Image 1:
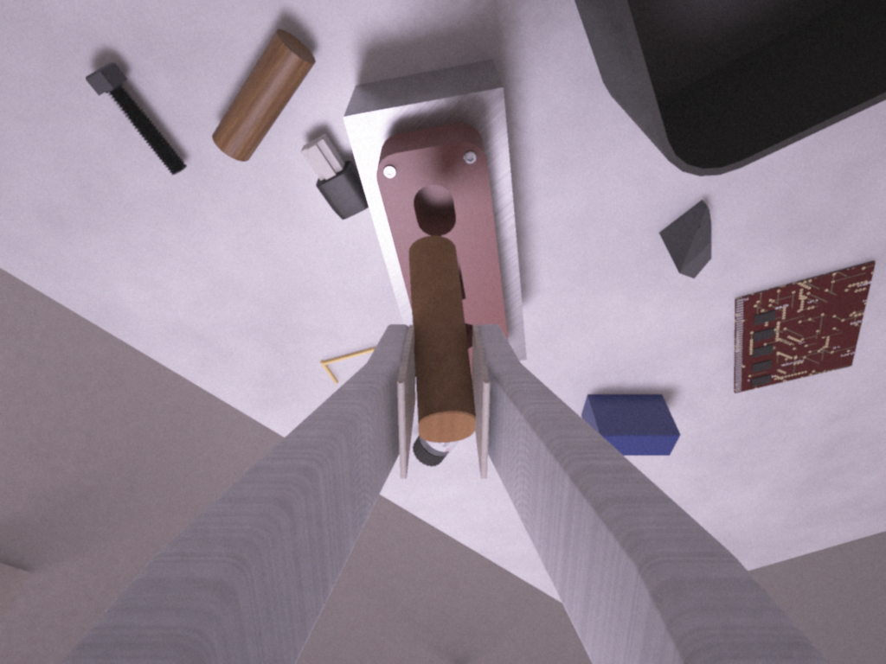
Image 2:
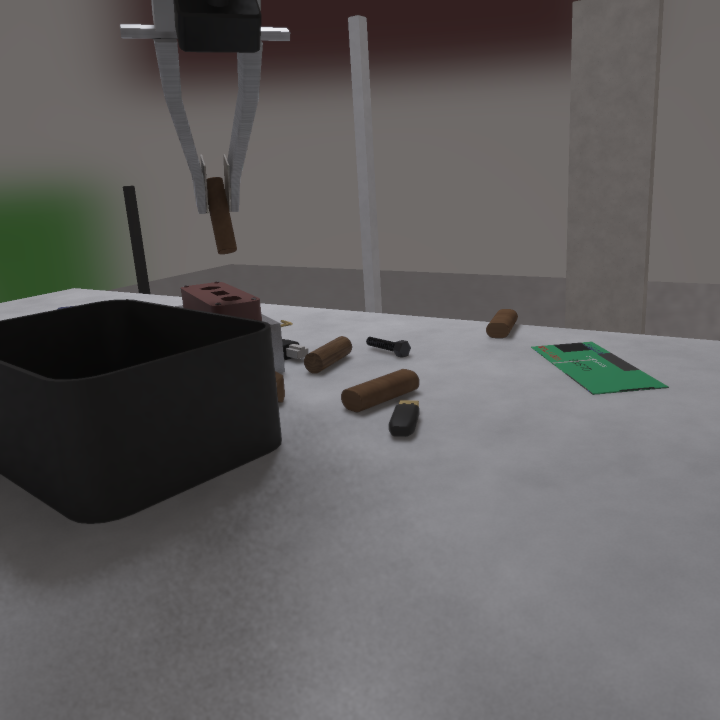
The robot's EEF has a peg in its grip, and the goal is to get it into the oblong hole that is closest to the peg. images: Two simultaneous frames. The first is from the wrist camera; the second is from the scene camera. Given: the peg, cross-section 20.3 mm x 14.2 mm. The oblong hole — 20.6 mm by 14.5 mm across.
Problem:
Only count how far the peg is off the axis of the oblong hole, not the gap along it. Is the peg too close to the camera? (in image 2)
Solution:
Yes.
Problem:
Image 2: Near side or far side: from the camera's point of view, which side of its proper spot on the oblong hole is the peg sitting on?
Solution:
Near side
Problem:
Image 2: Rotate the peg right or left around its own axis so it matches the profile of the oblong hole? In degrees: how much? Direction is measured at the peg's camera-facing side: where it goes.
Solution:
Right, 10°
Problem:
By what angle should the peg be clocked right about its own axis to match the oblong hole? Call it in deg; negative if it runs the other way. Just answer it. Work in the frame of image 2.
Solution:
10
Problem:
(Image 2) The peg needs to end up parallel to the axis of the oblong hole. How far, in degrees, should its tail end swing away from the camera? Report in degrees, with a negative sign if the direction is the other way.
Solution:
-17
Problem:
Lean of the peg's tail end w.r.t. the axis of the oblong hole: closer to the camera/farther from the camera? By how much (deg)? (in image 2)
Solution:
Farther, 17°
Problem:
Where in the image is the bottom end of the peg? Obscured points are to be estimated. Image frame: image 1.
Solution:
(432, 257)
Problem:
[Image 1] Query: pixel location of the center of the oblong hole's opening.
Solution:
(435, 211)
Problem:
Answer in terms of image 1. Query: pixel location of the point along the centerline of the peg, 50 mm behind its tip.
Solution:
(445, 411)
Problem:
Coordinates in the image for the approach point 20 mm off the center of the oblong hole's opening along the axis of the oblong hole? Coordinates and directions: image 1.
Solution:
(435, 240)
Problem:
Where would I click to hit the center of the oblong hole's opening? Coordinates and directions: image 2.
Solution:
(231, 298)
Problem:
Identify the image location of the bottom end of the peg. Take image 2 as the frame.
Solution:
(227, 251)
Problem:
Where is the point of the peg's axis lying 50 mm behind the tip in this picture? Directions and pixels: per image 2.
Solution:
(214, 187)
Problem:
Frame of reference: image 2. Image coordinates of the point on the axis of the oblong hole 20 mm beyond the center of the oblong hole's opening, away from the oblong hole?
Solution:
(228, 273)
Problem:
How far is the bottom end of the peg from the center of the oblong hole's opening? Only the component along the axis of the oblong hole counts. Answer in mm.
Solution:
36.9 mm
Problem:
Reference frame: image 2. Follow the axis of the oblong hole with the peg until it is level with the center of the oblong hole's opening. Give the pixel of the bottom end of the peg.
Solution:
(233, 299)
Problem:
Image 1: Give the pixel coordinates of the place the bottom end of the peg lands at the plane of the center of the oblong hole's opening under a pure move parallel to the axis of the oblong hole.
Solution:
(432, 201)
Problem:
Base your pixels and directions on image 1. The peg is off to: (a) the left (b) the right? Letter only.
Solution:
a
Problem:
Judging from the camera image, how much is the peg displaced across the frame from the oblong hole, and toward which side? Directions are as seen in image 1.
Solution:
1.0 mm toward the left
